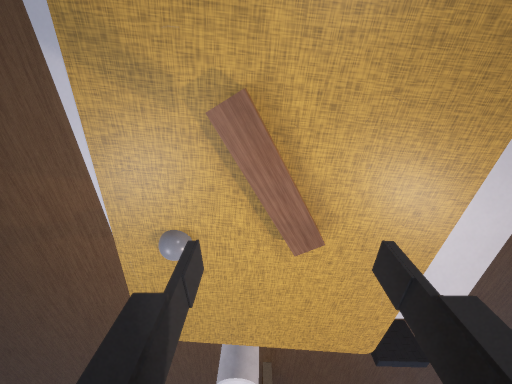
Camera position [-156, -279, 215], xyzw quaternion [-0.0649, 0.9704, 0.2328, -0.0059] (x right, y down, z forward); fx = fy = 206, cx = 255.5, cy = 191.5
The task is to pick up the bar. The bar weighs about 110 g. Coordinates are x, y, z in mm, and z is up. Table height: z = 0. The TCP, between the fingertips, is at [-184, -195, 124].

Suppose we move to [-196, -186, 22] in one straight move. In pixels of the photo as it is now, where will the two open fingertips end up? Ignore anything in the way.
[237, 192] and [334, 192]

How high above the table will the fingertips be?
22 mm

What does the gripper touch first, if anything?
Nothing

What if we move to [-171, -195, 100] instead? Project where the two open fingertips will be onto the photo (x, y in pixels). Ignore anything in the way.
[192, 226] and [340, 227]

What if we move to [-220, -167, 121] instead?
[257, 287] and [410, 289]
